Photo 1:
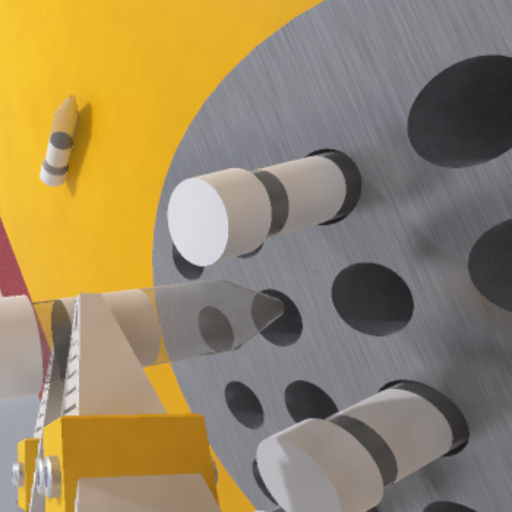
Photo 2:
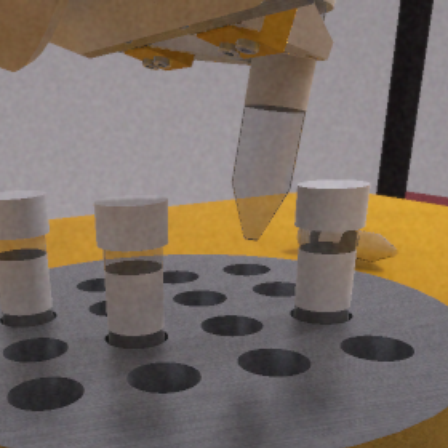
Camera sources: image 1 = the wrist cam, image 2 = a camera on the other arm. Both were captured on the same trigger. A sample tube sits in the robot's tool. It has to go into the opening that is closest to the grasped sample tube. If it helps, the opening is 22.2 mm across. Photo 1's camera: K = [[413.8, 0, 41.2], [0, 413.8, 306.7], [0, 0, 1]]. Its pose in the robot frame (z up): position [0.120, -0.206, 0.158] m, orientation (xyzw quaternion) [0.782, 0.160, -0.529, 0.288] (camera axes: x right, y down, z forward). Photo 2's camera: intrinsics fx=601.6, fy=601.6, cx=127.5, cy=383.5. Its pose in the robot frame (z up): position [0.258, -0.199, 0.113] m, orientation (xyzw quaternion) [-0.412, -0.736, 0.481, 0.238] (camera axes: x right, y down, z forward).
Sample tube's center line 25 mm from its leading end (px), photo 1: [196, 319]
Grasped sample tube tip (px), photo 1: [277, 307]
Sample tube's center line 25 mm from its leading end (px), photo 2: [265, 162]
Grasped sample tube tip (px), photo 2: [250, 239]
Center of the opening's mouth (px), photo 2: [231, 325]
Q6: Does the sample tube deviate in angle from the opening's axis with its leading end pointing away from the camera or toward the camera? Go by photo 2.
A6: Toward
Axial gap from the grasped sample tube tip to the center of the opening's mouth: 29.9 mm
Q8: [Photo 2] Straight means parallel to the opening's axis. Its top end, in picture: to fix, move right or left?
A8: left
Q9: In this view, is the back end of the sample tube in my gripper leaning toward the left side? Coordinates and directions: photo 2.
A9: No
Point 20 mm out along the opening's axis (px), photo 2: [233, 270]
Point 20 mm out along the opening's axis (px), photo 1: [318, 319]
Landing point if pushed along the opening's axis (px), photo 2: [247, 321]
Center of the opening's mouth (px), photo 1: [369, 299]
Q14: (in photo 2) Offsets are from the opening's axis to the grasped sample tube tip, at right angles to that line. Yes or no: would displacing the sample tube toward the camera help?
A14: Yes
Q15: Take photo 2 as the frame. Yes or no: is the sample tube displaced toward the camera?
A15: No
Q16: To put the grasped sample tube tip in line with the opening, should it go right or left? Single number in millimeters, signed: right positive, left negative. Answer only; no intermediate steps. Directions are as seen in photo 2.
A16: -5.7
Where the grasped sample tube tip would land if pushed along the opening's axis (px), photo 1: [354, 278]
